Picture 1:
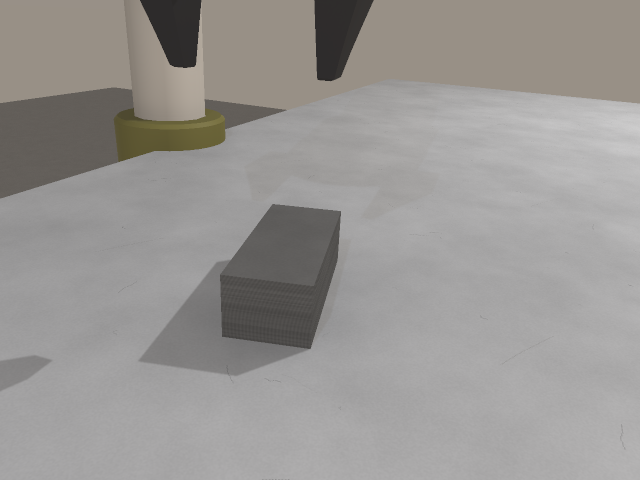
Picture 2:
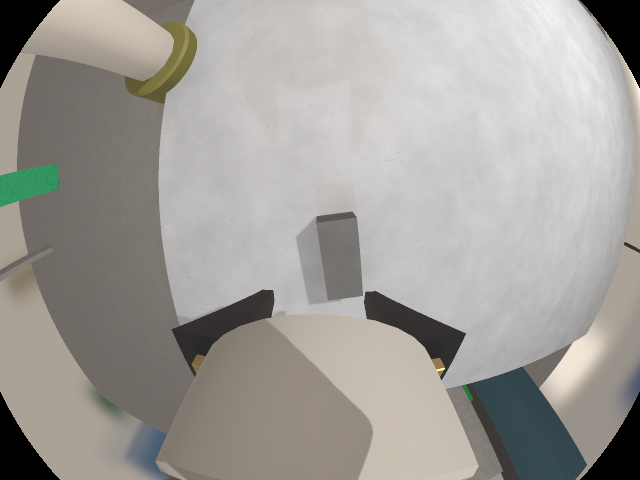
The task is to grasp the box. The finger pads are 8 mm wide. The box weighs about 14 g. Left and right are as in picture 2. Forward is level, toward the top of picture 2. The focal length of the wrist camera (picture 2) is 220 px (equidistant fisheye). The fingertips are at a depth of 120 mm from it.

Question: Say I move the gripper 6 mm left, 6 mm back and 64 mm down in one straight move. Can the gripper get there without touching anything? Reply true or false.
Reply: false
